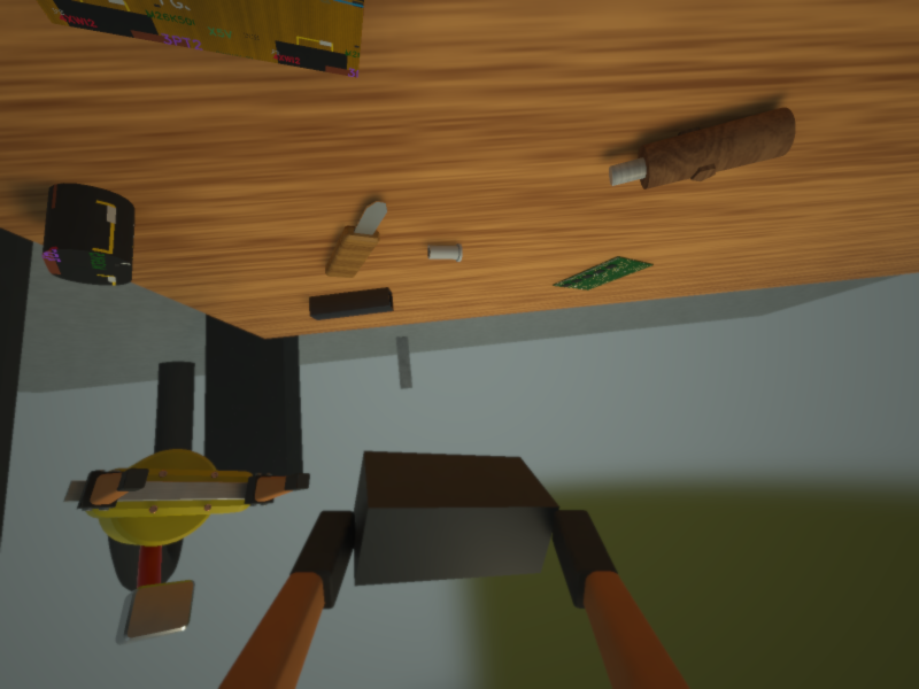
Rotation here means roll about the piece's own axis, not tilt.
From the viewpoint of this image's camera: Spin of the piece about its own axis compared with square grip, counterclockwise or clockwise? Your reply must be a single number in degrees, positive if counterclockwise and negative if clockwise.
-12
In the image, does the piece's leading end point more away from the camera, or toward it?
away
